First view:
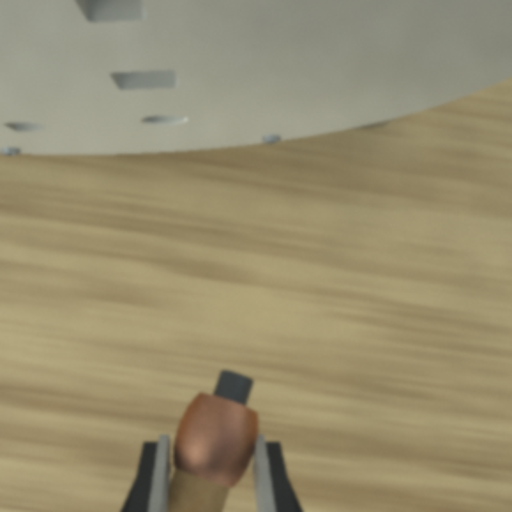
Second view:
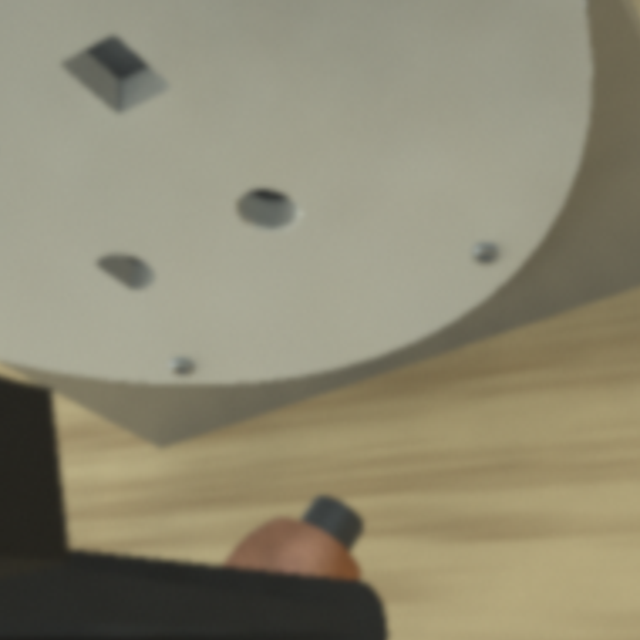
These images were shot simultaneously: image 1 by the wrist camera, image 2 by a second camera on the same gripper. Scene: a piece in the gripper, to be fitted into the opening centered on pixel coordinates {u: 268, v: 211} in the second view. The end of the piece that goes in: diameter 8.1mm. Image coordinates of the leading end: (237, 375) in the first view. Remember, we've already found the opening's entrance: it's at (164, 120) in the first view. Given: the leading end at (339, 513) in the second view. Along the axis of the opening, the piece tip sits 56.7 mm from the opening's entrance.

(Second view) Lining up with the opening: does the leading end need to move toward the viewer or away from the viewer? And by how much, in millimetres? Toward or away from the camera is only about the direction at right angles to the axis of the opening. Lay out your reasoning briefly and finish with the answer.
The second view: leading end at (339, 513), opening at (268, 211)
The first view: leading end at (237, 375), opening at (164, 120)
Let g be the gap along the axis, d the offset away from the second view's camera, and s the offset to the right in the second view
s ≈ 10.6 mm
In the second view it looks 38.2 mm out along the axis: 0.78 g + 0.63 d - 0.02 s = 38.2
In the first view it looks 55.3 mm out along the axis: 0.98 g + 0.16 d + 0.11 s = 55.3
Solving: g = 56.8 mm, d = -9.3 mm
Final answer: 9.3 mm away

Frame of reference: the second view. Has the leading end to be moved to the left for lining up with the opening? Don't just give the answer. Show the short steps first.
Leading end at (339, 513), opening at (268, 211)
Gap along the axis ≈ 56.7 mm
Pushed straight in, it lands at (337, 179)
Its miss has a component of 69.5 px to the right
Scale that way ≈ 6.57 px/mm
Offset = 69.5 / 6.57 = 10.6 mm
Final answer: Yes

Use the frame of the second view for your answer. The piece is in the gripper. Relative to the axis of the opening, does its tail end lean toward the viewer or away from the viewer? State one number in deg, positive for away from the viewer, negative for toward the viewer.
-3

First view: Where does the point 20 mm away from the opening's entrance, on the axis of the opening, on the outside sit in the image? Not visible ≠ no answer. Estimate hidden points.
(169, 215)

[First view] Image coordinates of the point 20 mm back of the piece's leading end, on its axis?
(209, 459)

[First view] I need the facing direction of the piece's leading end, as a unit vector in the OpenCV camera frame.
[0.33, -0.93, 0.19]

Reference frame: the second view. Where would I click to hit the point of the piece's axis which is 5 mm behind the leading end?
(321, 541)

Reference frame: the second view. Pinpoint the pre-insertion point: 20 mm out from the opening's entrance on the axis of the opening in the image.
(266, 318)

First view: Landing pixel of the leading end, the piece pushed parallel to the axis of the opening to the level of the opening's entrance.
(228, 117)
